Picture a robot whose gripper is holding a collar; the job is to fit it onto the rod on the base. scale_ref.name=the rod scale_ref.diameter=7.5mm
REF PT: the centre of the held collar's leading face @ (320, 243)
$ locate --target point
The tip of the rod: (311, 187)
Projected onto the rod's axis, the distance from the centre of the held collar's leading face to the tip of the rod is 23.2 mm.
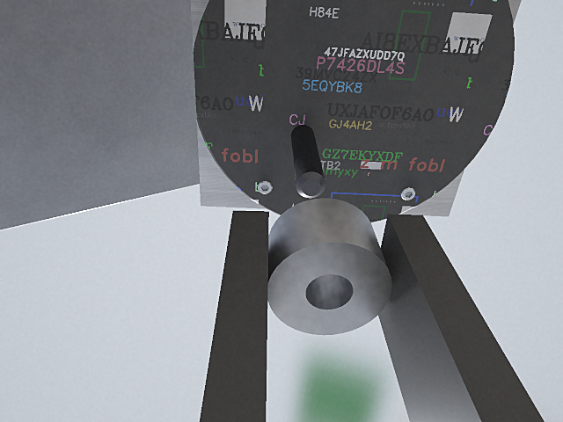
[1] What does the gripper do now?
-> It's lined up and straight, so push it straight on.
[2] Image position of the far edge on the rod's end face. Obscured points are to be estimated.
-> (312, 195)
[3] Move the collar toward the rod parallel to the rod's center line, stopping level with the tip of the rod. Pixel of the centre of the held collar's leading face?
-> (311, 187)
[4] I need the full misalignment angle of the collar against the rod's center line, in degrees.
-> 0°
